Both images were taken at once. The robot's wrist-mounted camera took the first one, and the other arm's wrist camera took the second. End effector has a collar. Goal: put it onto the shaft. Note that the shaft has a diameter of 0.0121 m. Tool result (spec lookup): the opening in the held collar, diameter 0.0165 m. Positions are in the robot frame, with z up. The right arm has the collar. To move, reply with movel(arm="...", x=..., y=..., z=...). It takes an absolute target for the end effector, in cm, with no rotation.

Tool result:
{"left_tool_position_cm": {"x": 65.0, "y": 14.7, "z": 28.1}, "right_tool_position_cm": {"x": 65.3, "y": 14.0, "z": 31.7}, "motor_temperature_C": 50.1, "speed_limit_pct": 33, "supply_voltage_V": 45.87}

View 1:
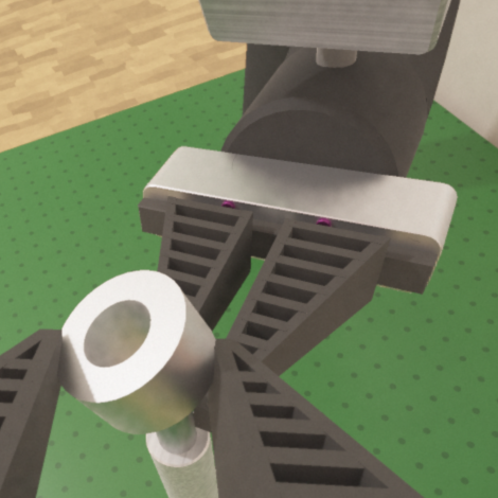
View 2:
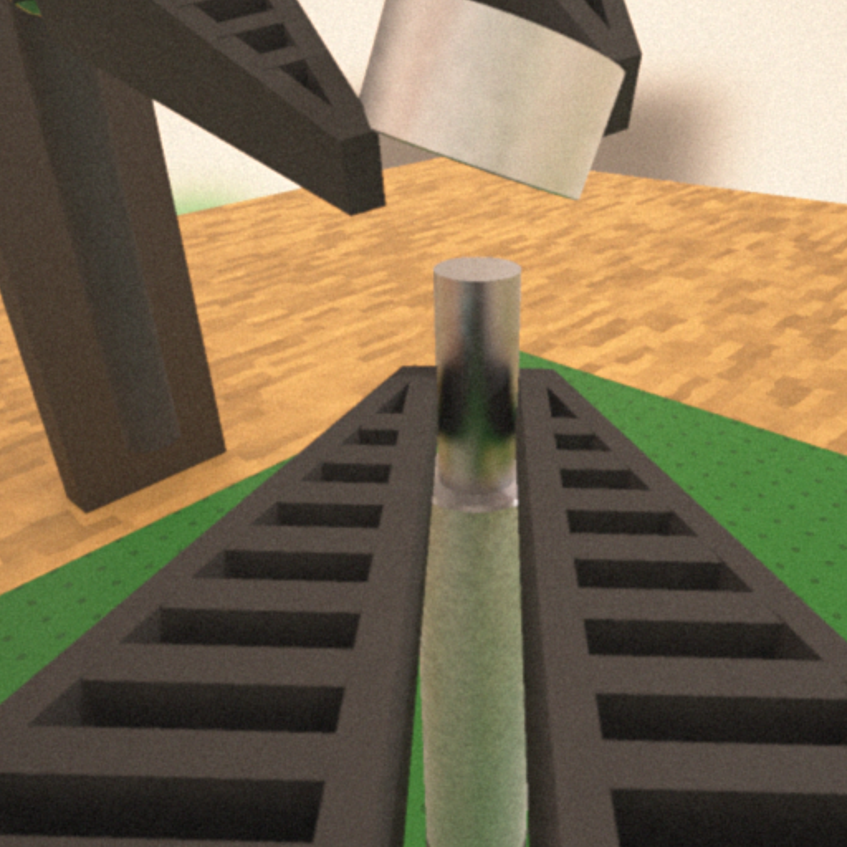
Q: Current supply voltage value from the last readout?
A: 45.87 V

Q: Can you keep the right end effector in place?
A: movel(arm="right", x=65.3, y=14.0, z=31.7)
